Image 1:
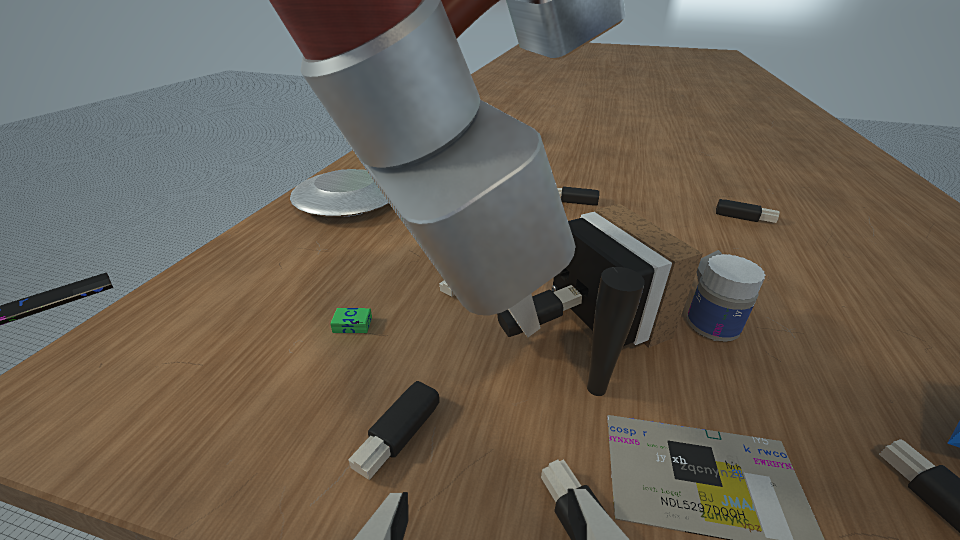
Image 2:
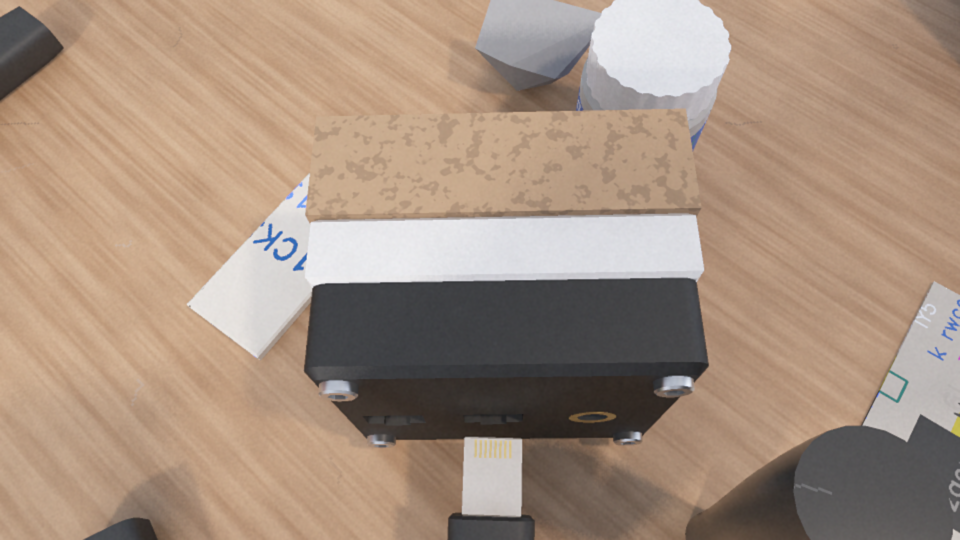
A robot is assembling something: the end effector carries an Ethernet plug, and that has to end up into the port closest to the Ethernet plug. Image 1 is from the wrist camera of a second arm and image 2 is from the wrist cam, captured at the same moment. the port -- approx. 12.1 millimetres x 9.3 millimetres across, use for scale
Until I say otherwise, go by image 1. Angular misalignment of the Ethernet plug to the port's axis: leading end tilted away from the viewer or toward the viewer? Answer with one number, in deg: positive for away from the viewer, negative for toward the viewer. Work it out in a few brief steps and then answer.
Leading end at [576, 293]
50 mm back along its center line: [506, 323]
If it were straight, that would be at [507, 315]
The difference has a component of 4.2 px away from the viewer
At about 0.66 px/mm, that's 4.2 / 0.66 = 6.4 mm
Its back end leans asin(6.4 / 50) = 7° that way, so its leading end points toward the viewer
So: -7

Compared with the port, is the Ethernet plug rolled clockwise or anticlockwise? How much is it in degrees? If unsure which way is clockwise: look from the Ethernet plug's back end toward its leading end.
Clockwise, 1 degree

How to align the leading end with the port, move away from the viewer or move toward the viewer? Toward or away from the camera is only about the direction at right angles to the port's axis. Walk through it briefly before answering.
Image 1: leading end at [576, 293], port at [581, 288]
Image 2: leading end at [493, 438], port at [493, 418]
Let g be the gap along the axis, d the offset away from image 1's camera, and s the offset downward in image 1
s ≈ 2.4 mm
In image 1 it looks 4.2 mm out along the axis: 0.83 g + 0.55 d = 4.2
In image 2 it looks -0.1 mm across the axis (right is positive): -0.71 d + 0.71 s = -0.1
Solving: g = 3.4 mm, d = 2.5 mm
So: Toward

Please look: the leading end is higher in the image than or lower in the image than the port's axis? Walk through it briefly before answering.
Leading end at [576, 293], port at [581, 288]
Gap along the axis ≈ 3.4 mm
Pushed straight in, it lands at [581, 292]
Its miss has a component of 3.9 px toward the bottom of the picture
Scale that way ≈ 1.59 px/mm
Offset = 3.9 / 1.59 = 2.5 mm
So: Lower

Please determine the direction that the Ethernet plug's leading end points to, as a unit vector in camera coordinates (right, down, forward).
[0.91, -0.33, 0.26]

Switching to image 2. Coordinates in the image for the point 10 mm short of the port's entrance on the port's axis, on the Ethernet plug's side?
[493, 468]

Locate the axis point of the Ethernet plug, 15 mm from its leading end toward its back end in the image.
[491, 515]

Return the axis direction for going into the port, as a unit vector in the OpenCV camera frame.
[-0.01, -0.91, 0.41]

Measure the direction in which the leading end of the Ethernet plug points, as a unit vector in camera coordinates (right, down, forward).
[0.03, -0.96, 0.27]

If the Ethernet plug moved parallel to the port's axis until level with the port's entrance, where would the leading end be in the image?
[492, 421]
